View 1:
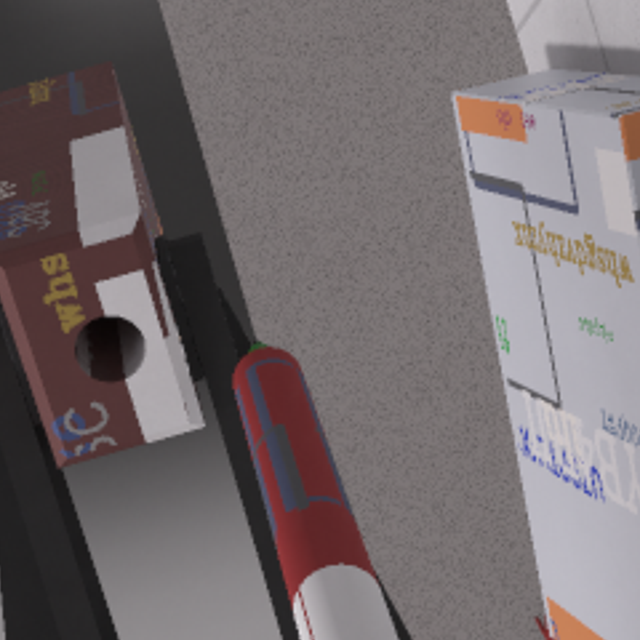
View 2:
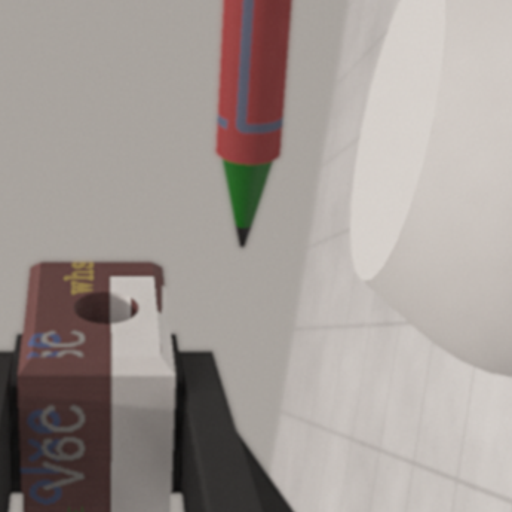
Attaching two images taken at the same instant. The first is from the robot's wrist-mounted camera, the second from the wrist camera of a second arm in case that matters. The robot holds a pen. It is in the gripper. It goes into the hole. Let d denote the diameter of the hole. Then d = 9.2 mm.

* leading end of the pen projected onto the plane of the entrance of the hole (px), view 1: (248, 317)
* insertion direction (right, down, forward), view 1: [-0.15, -0.42, 0.89]
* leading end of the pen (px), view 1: (256, 343)
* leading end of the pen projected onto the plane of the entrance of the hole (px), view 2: (238, 311)
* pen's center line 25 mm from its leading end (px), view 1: (278, 414)
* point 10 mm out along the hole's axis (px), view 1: (113, 376)
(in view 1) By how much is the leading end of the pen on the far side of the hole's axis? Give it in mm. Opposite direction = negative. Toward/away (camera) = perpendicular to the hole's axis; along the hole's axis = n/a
-0.5
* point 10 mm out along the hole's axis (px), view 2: (106, 243)
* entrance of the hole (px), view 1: (110, 349)
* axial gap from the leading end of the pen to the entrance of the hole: 9.9 mm
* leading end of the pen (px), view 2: (242, 246)
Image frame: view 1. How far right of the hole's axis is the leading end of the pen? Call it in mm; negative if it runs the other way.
18.4
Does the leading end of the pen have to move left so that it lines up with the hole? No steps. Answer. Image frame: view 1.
yes
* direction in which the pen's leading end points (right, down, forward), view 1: [-0.15, -0.41, 0.90]
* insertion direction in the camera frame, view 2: [0.00, 0.89, 0.45]
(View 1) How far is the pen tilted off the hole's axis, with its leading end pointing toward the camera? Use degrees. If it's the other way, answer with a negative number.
-1
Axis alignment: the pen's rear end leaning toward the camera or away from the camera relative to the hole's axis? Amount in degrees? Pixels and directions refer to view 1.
1° toward
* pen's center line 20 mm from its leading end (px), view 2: (251, 105)
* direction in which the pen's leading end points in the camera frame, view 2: [0.00, 0.90, 0.44]
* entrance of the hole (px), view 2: (106, 307)
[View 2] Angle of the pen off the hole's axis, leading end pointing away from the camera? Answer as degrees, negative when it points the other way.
-1
